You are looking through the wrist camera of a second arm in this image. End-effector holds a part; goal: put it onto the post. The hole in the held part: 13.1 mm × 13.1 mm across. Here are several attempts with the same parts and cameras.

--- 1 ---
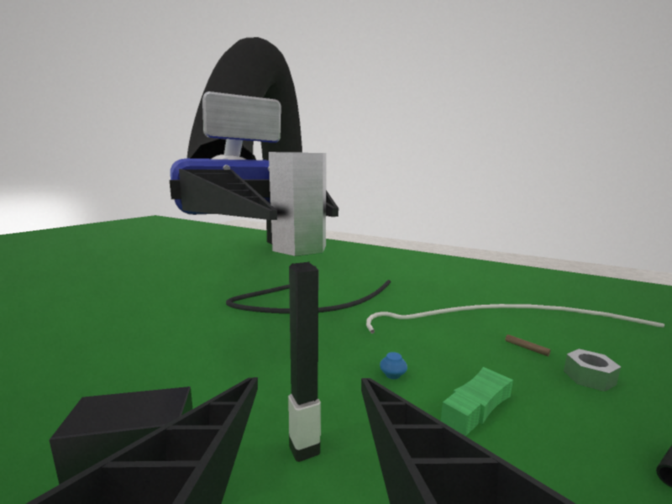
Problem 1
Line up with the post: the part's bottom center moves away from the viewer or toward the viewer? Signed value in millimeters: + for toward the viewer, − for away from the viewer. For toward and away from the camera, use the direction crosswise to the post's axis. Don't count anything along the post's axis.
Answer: -1.0

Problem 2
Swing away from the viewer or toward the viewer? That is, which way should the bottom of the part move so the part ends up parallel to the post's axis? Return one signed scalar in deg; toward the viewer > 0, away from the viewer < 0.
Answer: 1
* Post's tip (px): (303, 264)
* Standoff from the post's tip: 9.0 mm

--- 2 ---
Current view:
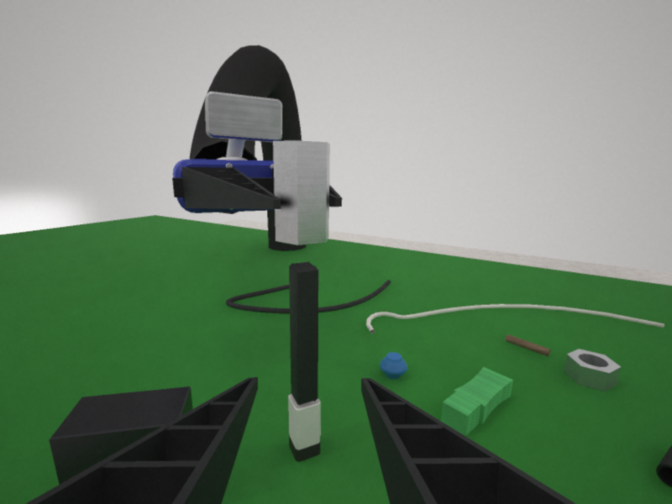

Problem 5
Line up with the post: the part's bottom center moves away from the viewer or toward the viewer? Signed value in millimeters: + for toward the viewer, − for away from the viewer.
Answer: -0.1

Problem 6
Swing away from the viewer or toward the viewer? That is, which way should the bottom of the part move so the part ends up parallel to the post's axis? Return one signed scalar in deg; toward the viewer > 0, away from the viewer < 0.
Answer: 0
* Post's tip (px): (303, 264)
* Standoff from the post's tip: 13.8 mm

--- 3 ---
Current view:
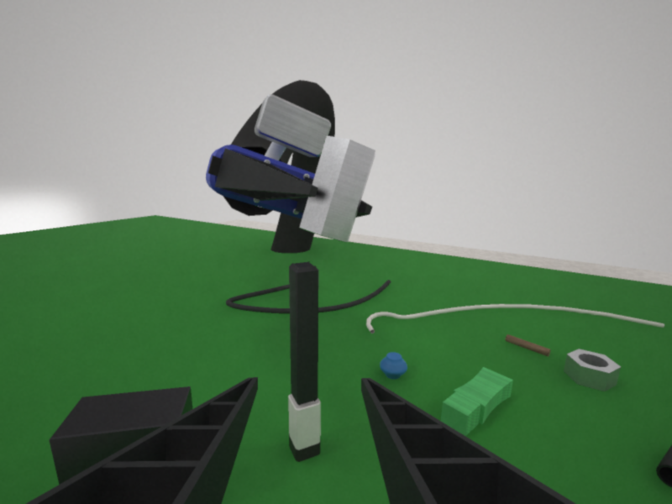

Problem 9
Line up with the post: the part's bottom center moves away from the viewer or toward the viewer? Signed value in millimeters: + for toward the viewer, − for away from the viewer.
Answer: 4.0

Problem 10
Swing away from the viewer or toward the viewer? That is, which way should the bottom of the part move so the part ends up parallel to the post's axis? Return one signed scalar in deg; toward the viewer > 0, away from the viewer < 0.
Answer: -7
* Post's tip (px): (303, 264)
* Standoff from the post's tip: 15.4 mm

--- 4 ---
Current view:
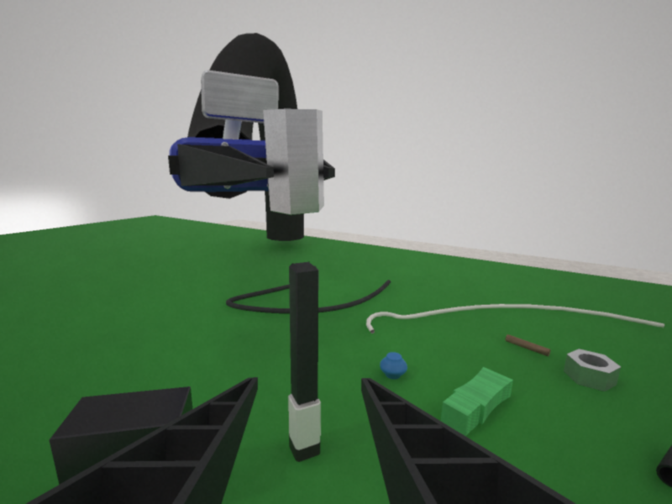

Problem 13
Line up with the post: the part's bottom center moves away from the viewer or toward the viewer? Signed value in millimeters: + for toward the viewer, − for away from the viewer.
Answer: 7.1

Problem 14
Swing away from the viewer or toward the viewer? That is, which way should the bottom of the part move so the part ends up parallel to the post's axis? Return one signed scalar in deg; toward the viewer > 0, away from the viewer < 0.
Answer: 5
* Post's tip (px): (303, 264)
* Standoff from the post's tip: 28.8 mm

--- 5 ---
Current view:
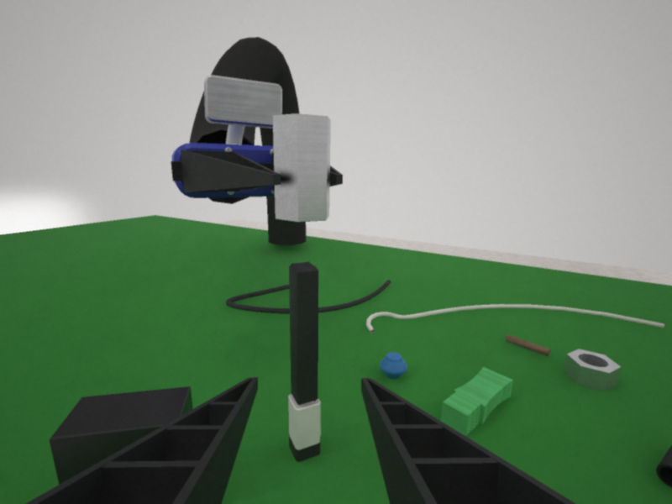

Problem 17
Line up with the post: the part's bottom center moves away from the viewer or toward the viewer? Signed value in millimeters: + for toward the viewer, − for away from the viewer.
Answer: 0.0

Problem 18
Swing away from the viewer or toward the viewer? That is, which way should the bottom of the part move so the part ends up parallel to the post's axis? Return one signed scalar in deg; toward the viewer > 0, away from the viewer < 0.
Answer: 0
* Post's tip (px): (303, 264)
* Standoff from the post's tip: 25.1 mm

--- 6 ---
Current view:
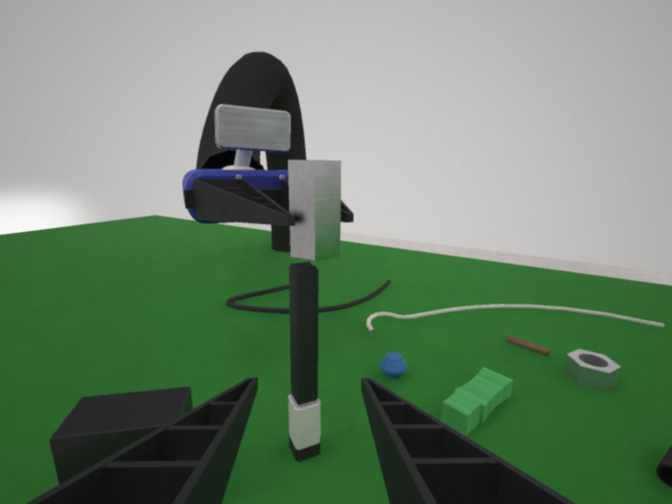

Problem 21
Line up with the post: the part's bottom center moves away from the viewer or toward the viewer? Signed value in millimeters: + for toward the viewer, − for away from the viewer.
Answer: 2.3

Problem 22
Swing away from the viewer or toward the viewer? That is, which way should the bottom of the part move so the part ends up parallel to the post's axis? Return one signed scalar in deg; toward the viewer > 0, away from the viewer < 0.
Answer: 1
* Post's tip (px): (303, 264)
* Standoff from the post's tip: 5.6 mm

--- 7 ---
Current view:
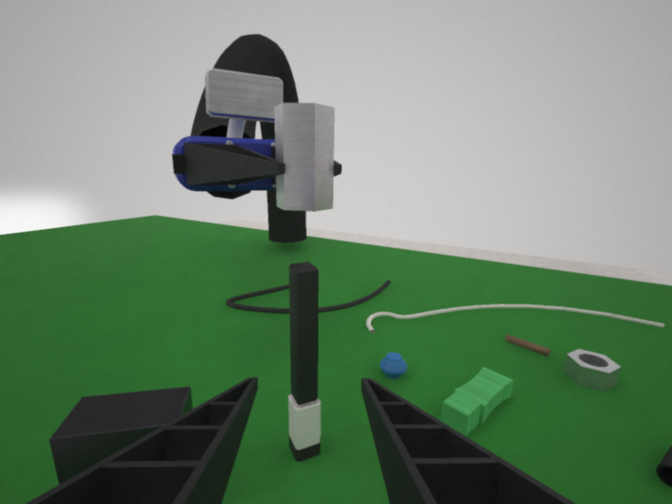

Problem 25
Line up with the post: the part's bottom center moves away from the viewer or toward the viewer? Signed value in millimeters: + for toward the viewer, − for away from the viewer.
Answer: 1.3

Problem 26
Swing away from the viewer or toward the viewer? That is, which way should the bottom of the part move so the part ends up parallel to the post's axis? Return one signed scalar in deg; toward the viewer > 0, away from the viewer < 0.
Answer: 0
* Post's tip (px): (303, 264)
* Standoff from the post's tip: 30.0 mm

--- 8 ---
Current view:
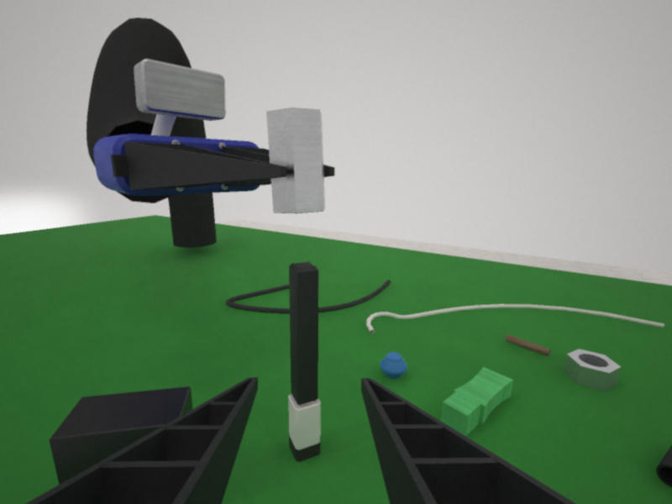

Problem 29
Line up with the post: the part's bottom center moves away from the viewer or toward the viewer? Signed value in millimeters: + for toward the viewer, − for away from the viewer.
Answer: 4.6

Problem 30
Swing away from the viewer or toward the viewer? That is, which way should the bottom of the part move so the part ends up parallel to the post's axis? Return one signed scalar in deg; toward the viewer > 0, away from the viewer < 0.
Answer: -3
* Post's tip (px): (303, 264)
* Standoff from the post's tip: 28.0 mm
